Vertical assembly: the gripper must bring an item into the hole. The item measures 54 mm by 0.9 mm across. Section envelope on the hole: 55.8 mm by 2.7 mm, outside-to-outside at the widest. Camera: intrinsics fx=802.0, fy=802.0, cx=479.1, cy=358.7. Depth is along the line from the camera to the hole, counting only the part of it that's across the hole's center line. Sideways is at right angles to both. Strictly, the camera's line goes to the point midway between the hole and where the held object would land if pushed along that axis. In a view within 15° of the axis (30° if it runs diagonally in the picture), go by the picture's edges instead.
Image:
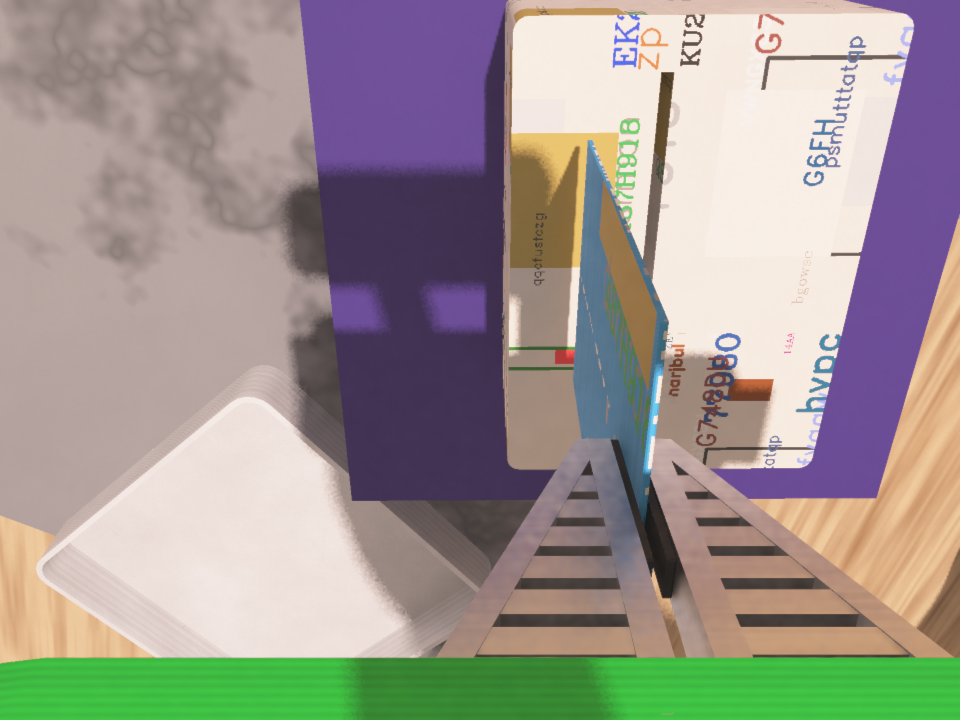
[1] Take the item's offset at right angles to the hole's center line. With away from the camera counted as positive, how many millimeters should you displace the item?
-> -1.6 mm
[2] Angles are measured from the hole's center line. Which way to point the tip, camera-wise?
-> Toward the camera.
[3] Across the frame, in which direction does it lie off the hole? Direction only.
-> left
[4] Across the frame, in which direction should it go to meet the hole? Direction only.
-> right
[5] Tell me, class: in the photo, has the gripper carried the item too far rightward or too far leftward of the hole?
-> It has carried it too far leftward.
